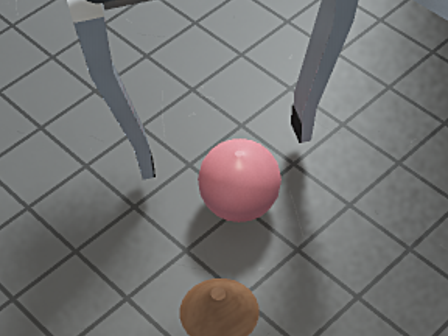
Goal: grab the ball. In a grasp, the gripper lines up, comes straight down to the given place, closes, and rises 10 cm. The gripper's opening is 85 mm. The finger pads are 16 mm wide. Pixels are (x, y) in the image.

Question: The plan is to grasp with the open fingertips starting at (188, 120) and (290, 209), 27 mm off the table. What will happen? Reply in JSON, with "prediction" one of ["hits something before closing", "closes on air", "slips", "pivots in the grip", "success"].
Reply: {"prediction": "success"}
